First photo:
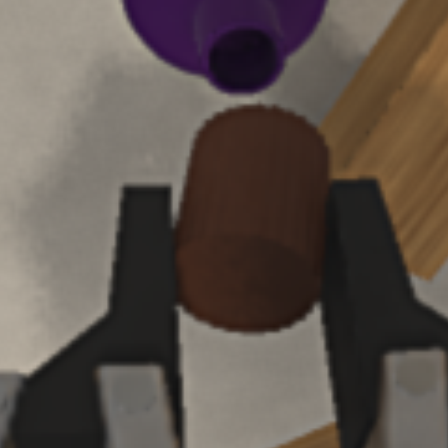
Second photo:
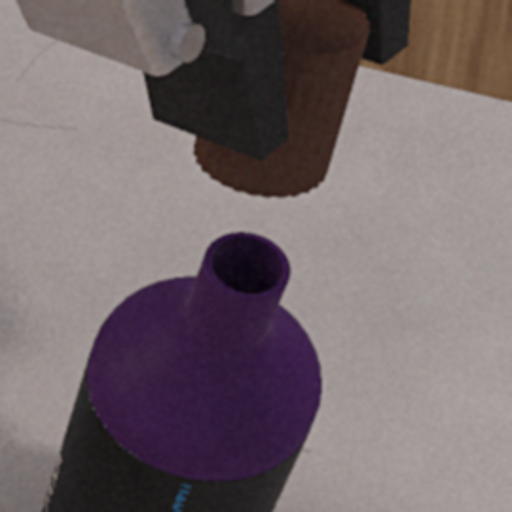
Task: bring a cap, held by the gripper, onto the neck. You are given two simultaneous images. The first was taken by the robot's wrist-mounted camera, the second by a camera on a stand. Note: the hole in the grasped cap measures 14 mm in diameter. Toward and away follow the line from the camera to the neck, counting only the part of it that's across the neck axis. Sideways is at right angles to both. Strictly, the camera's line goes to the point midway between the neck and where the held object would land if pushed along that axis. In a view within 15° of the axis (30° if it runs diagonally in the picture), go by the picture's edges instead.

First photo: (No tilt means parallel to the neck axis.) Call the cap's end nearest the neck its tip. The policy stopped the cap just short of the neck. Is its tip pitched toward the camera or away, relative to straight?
Its tip is pitched toward the camera.
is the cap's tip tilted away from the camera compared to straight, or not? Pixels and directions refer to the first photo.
no
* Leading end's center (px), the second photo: (260, 159)
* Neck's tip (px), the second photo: (247, 265)
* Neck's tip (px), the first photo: (243, 59)
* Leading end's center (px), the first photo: (261, 156)
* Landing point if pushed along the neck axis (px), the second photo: (226, 250)
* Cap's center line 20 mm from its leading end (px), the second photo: (294, 30)
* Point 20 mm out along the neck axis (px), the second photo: (282, 174)
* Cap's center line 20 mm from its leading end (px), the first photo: (244, 272)
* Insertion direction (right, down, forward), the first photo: [-0.09, -0.45, 0.89]
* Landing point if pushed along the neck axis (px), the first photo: (244, 81)
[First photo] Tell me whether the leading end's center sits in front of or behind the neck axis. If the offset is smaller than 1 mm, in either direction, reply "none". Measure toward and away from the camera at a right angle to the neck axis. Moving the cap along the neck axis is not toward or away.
Behind
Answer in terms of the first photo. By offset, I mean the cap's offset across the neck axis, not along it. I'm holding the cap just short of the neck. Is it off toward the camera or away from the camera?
It's off away from the camera.
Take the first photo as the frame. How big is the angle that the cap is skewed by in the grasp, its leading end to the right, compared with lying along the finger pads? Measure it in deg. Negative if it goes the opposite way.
11.7
